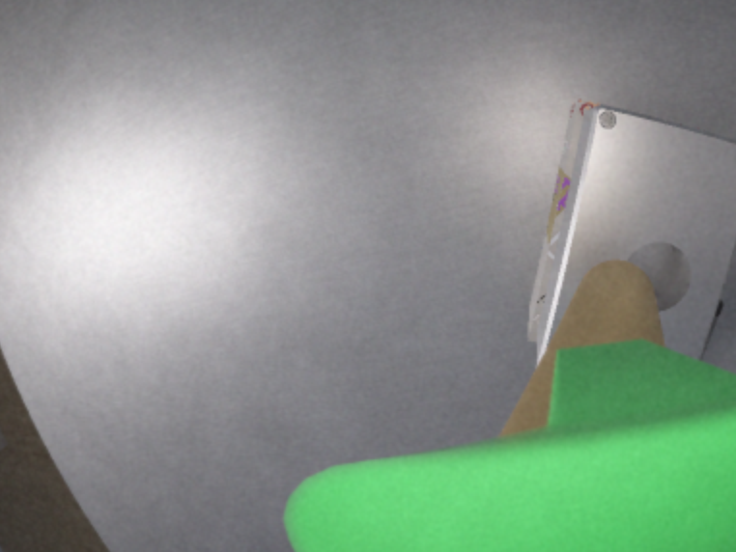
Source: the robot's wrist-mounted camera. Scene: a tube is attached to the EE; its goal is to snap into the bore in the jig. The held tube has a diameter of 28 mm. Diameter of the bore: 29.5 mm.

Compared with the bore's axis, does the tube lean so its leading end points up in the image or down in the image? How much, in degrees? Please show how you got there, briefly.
Leading end at (615, 299)
30 mm back along its center line: (612, 322)
If it were straight, that would be at (630, 332)
The difference has a component of 8.6 px up in the image
At about 3.16 px/mm, that's 8.6 / 3.16 = 2.7 mm
Its back end leans asin(2.7 / 30) = 5° that way, so its leading end points down in the image
Answer: 5 degrees down
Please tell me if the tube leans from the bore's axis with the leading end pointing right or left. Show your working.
Leading end at (615, 299)
30 mm back along its center line: (612, 322)
If it were straight, that would be at (630, 332)
The difference has a component of 18.4 px left
At about 3.29 px/mm, that's 18.4 / 3.29 = 5.6 mm
Its back end leans asin(5.6 / 30) = 11° that way, so its leading end points right
Answer: Right
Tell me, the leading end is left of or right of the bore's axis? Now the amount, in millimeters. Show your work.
Leading end at (615, 299), bore at (657, 277)
Gap along the axis ≈ 25.4 mm
Pushed straight in, it lands at (606, 278)
Its miss has a component of 50.6 px left
Scale that way ≈ 2.4 px/mm
Offset = 50.6 / 2.4 = 21.1 mm
Answer: 21.1 mm left
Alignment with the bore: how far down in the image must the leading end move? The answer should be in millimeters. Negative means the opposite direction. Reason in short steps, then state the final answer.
Leading end at (615, 299), bore at (657, 277)
Gap along the axis ≈ 25.4 mm
Pushed straight in, it lands at (606, 278)
Its miss has a component of 2.8 px down in the image
Scale that way ≈ 2.4 px/mm
Offset = 2.8 / 2.4 = 1.2 mm
Answer: -1.2
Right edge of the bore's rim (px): (691, 279)
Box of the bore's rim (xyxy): [622, 242, 691, 311]
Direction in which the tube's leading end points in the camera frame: [0.32, -0.19, 0.93]
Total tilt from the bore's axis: 12 degrees
